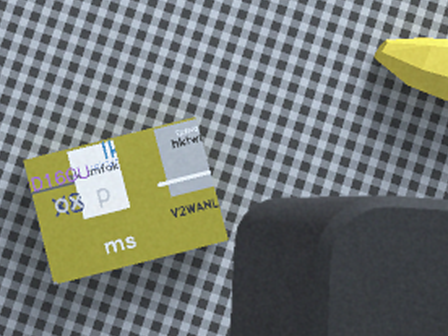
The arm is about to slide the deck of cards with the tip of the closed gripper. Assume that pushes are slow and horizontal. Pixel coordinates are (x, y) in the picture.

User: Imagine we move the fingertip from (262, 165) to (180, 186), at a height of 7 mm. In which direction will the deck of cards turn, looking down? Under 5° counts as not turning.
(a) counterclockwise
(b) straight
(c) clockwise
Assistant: b
